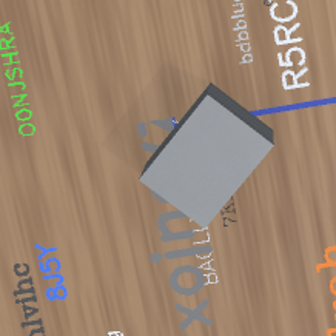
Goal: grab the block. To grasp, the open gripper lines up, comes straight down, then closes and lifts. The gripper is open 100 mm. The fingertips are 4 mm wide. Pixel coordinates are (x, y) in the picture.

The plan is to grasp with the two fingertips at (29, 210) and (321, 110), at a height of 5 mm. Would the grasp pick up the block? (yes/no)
yes
